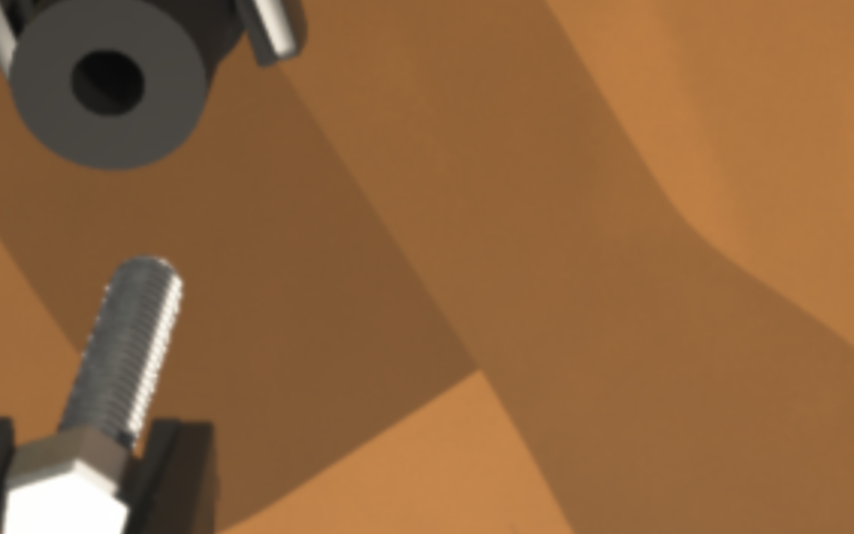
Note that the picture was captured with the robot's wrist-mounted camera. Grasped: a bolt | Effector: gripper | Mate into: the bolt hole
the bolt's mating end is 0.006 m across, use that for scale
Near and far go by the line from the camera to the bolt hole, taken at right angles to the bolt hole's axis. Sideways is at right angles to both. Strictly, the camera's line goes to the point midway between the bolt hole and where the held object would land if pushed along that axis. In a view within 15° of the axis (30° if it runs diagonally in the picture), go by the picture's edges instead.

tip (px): [147, 283]
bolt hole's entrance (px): [107, 83]
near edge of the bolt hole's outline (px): [119, 51]
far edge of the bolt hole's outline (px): [95, 114]
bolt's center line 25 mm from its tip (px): [74, 502]
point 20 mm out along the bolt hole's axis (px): [54, 201]

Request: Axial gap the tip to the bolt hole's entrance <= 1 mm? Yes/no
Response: no
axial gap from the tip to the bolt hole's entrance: 21.8 mm
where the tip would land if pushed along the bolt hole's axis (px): [193, 146]

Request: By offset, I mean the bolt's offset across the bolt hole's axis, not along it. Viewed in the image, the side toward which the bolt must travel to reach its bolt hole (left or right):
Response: Left

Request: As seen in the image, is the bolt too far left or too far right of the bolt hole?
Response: Too far right

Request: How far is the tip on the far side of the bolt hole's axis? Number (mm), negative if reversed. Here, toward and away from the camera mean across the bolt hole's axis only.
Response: 3.2

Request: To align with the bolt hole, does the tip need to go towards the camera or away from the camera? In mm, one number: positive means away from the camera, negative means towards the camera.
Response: -3.2
